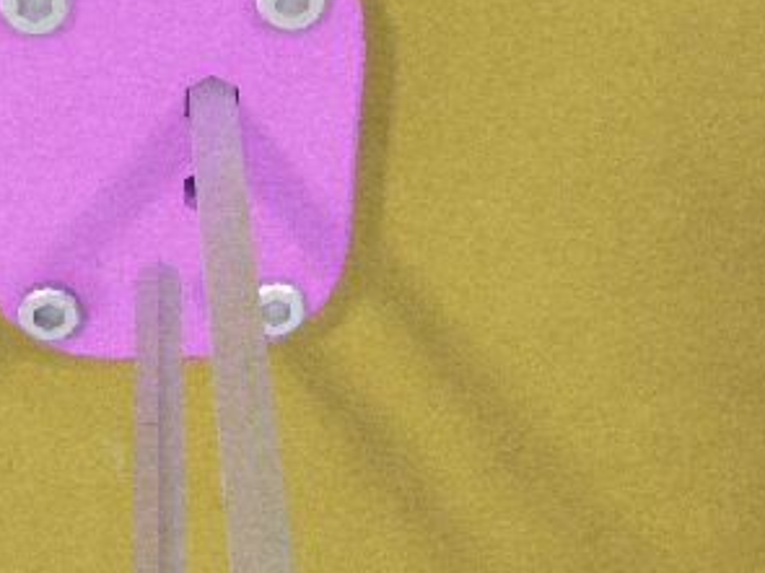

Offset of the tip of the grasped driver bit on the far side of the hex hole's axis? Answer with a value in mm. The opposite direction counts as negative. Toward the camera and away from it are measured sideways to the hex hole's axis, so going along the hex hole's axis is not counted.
+2.1
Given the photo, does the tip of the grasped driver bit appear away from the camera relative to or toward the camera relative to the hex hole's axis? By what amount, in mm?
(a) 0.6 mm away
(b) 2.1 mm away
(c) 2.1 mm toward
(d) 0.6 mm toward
b
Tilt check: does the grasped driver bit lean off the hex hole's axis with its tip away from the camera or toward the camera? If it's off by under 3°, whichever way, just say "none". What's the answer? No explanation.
none
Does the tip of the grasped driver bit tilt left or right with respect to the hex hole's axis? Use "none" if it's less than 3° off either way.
none
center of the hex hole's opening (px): [209, 192]
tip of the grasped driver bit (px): [158, 279]
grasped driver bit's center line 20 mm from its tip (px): [158, 458]
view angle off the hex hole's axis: 32.6°
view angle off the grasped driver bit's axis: 35.1°
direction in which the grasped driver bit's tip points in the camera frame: [0.00, -0.72, 0.70]
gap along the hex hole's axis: 7.6 mm
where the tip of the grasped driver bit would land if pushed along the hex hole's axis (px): [154, 220]
